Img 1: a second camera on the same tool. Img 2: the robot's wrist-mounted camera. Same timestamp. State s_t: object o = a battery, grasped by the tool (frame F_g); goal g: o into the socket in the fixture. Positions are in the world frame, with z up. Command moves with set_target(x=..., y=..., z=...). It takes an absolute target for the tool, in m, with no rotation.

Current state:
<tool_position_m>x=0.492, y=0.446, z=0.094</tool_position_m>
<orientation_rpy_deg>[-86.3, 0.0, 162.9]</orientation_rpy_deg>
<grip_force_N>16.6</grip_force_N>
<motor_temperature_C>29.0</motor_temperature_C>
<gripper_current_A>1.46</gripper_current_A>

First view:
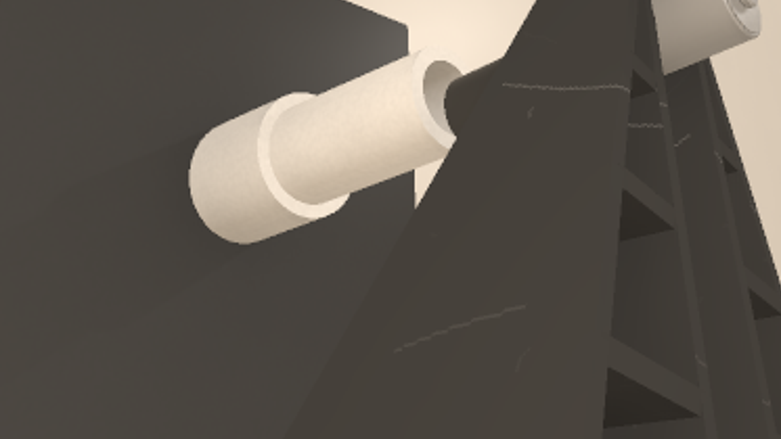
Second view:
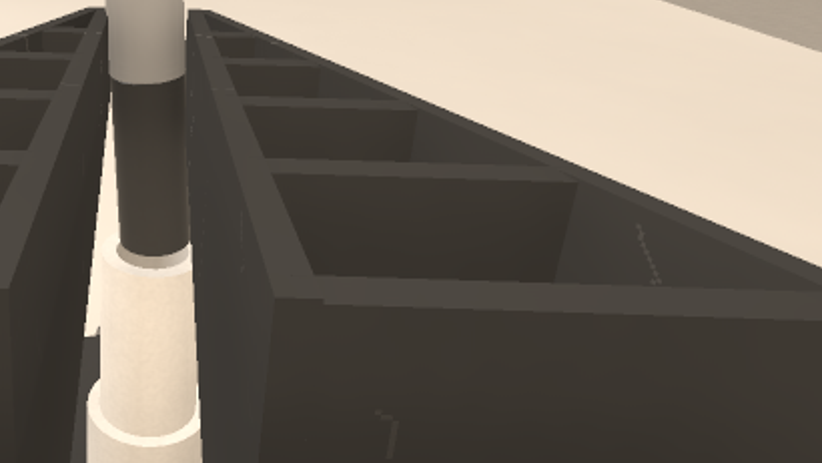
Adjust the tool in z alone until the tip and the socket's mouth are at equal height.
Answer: set_target(x=0.492, y=0.446, z=0.090)
